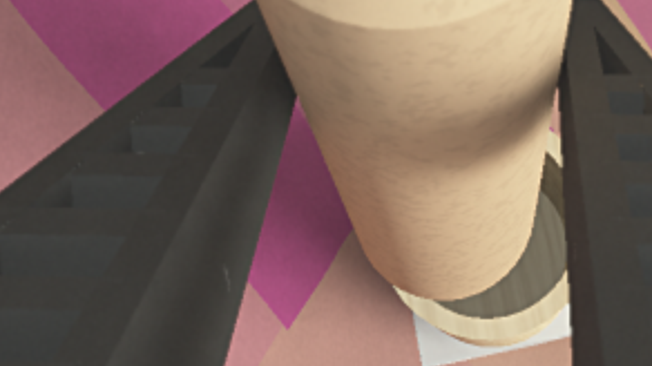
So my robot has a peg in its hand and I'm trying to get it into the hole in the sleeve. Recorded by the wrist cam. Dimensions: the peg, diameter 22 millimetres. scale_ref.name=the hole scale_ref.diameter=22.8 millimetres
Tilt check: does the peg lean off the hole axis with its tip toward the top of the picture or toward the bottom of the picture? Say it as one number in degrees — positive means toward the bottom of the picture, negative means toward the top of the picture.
5

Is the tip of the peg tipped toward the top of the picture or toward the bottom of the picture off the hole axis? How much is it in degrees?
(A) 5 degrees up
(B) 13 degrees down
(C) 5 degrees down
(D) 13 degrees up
C

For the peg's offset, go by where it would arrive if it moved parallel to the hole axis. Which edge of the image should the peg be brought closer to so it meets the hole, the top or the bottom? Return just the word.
bottom

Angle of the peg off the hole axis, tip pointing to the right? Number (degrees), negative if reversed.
-1
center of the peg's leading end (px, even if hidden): [445, 209]
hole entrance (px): [487, 221]
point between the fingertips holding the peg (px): [431, 27]
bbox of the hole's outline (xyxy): [395, 129, 577, 318]
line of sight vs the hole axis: 6 degrees
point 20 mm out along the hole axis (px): [484, 201]

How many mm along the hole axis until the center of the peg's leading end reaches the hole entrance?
Unclear when looking along the axis: probably 0 to 12 mm. A side view would help.
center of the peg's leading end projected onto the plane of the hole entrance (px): [445, 210]
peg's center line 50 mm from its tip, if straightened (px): [418, 142]
